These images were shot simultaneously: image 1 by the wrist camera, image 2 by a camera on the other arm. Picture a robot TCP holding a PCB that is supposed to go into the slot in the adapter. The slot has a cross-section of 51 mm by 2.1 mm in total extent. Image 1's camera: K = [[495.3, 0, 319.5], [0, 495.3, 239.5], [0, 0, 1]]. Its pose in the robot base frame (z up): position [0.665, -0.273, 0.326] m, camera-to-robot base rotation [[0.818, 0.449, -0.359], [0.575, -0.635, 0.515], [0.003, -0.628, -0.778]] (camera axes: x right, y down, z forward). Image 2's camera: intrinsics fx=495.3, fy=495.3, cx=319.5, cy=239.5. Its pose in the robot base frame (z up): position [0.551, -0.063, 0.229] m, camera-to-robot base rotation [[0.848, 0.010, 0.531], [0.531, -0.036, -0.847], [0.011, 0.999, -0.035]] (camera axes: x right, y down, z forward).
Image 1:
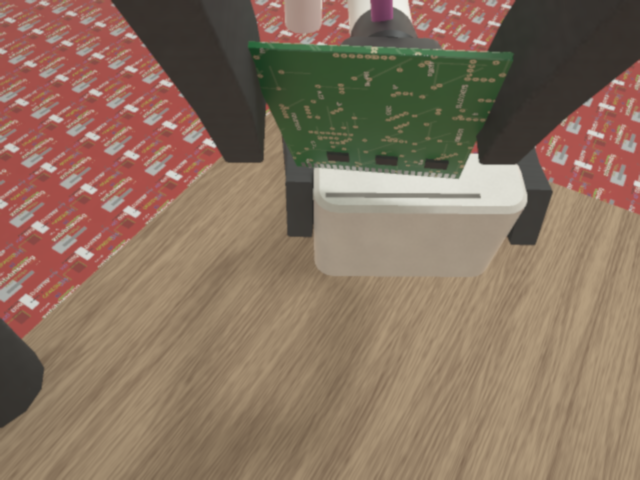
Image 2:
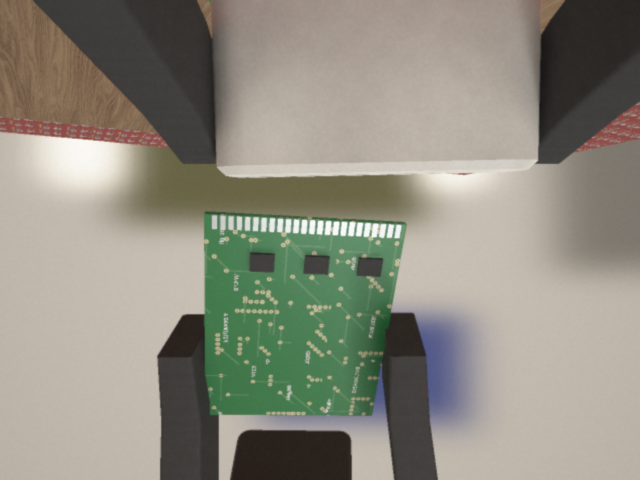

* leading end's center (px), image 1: (376, 170)
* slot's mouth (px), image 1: (403, 195)
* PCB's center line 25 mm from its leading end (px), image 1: (374, 137)
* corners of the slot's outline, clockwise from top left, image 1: (326, 192), (479, 193), (480, 198), (326, 197)
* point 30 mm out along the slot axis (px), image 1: (419, 130)
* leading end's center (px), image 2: (307, 217)
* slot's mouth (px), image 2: (346, 175)
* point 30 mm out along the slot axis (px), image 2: (348, 293)
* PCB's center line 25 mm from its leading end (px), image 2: (300, 302)
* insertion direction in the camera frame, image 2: [-0.02, -1.00, -0.10]
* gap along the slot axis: 10.4 mm
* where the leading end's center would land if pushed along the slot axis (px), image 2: (306, 175)
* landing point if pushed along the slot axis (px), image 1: (373, 190)
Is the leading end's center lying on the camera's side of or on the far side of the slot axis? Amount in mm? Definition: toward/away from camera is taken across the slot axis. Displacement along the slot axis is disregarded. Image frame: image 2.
1.6 mm to the camera's side
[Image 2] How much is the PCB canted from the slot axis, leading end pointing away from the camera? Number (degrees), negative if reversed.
-20
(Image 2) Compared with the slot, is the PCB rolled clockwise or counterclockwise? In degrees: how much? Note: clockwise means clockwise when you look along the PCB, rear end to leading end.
8° clockwise
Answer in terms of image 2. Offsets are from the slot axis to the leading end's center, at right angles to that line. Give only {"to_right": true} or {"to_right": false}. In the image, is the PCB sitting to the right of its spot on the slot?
{"to_right": false}
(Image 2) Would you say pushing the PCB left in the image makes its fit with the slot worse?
Yes
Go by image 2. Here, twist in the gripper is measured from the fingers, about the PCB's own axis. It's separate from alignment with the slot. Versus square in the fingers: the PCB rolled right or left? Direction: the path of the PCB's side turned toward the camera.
right
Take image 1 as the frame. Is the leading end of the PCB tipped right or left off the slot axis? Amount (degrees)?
3° right
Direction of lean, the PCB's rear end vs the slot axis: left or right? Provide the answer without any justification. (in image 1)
left
